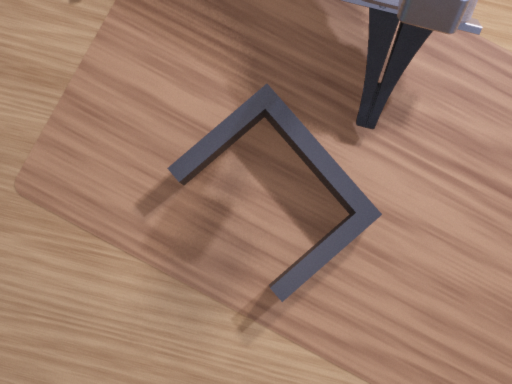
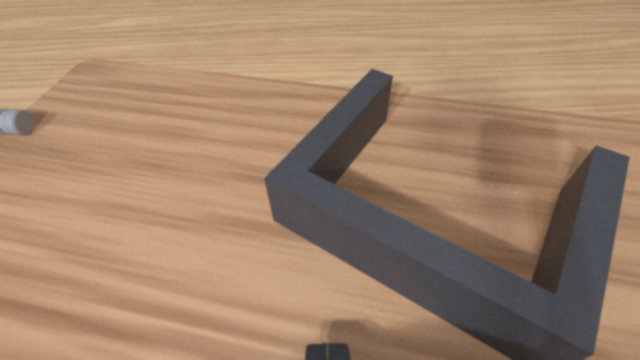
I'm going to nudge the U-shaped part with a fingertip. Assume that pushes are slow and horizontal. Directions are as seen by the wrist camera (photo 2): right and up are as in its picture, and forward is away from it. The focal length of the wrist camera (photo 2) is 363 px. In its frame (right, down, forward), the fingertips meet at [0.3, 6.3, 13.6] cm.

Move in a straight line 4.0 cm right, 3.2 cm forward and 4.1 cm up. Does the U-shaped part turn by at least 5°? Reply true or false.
false
